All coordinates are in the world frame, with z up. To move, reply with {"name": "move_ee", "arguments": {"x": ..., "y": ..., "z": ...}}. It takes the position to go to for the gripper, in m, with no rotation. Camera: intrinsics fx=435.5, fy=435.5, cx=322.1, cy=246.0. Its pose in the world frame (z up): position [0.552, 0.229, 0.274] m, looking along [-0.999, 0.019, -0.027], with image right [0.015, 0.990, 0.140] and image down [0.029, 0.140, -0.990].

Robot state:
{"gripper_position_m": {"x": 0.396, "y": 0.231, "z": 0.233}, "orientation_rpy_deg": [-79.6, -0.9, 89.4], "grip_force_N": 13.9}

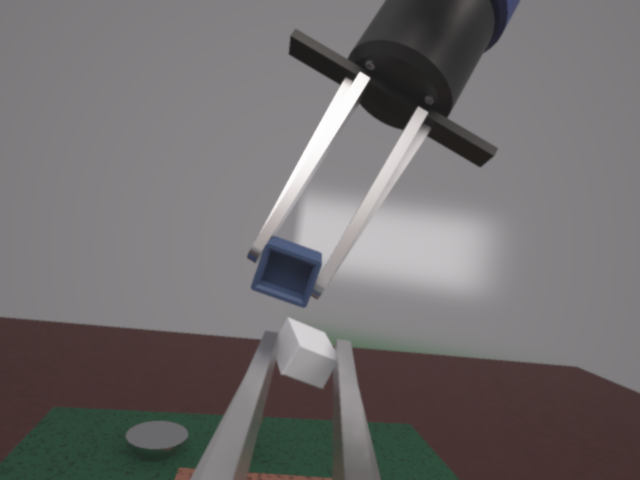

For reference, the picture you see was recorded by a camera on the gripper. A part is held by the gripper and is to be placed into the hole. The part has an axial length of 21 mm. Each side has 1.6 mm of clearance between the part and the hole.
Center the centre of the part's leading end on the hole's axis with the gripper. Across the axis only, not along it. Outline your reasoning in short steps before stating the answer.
Now at {"x": 0.396, "y": 0.231, "z": 0.233}
Move by {"x": 0.002, "y": -0.009, "z": 0.017}
x: 0.396 + 0.002 = 0.398
y: 0.231 - 0.009 = 0.222
z: 0.233 + 0.017 = 0.250
Answer: {"name": "move_ee", "arguments": {"x": 0.398, "y": 0.222, "z": 0.250}}
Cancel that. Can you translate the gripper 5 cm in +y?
{"name": "move_ee", "arguments": {"x": 0.396, "y": 0.281, "z": 0.233}}
